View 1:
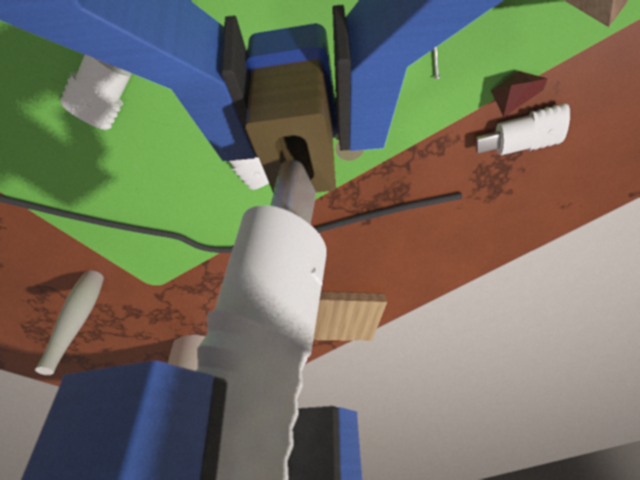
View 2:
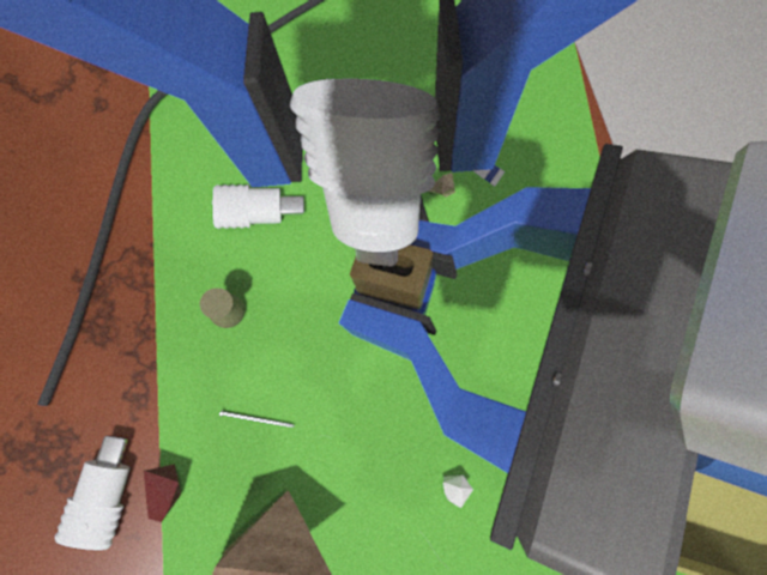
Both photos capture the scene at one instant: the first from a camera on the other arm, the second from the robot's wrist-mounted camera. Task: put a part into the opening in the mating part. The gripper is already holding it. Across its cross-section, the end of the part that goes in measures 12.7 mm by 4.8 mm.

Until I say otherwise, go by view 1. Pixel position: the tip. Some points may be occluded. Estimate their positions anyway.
[299, 179]
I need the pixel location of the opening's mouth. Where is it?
[295, 160]
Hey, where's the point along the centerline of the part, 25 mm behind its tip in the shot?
[276, 283]
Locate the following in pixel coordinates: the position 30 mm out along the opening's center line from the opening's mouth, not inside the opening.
[294, 292]
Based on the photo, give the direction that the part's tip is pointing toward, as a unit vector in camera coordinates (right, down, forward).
[0.14, -0.86, 0.49]
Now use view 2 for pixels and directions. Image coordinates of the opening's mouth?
[390, 263]
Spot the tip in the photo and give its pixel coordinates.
[377, 257]
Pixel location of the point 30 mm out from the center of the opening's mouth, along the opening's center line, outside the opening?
[382, 218]
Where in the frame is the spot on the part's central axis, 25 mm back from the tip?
[372, 206]
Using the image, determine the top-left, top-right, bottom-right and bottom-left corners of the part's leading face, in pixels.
[359, 249], [397, 253], [395, 266], [356, 262]
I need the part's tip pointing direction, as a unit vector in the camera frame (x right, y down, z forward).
[0.03, 0.47, 0.88]
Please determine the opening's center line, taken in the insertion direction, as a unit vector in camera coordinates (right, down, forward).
[0.08, 0.32, 0.94]
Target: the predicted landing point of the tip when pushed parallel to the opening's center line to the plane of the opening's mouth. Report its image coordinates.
[377, 259]
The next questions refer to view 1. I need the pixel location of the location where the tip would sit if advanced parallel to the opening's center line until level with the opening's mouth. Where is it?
[299, 174]
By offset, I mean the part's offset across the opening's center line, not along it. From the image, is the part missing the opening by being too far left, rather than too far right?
No
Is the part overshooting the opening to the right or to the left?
right
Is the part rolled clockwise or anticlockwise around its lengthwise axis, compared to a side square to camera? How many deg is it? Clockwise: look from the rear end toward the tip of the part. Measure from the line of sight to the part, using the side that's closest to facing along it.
28.3° anticlockwise
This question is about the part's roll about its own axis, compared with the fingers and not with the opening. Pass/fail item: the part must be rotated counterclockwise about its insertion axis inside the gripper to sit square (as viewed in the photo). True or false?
True
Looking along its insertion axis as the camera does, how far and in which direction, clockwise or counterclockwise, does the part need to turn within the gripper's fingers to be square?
It needs to turn 10.0° counterclockwise in the fingers.
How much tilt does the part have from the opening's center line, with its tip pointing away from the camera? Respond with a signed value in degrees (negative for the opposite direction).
-2.0
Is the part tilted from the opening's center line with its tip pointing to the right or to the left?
right
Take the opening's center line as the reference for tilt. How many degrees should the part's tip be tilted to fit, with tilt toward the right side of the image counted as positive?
-9.9°
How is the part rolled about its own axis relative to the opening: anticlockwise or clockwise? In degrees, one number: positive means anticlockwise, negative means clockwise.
9.4
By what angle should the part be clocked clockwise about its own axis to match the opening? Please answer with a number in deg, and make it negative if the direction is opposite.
9.4
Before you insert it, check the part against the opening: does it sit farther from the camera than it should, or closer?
Farther
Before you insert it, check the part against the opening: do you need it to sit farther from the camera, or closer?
Closer
